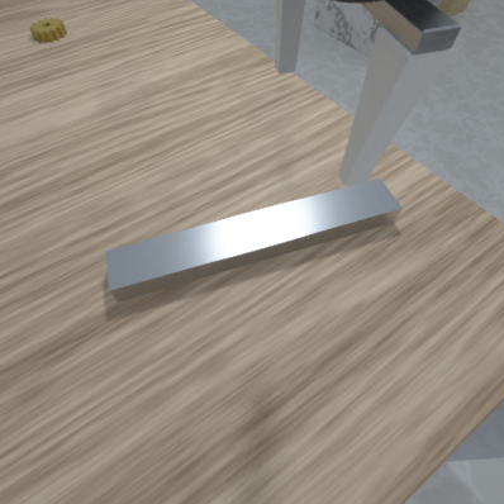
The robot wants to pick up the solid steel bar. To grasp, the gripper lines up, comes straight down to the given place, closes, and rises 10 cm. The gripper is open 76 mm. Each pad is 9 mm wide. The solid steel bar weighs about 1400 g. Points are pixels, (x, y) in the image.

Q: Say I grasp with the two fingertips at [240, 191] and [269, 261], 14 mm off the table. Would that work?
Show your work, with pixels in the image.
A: Way in: clear.
The fingers overlap it by 7 mm from their tips.
Width at the pads: 35 mm
Once gripped, the pads press on it head-on.
Weight: about 1400 g
Center of mass: [258, 235], 0 mm horizontally from the middle of where it's gripped
The pads can hold that.
Answer: Yes
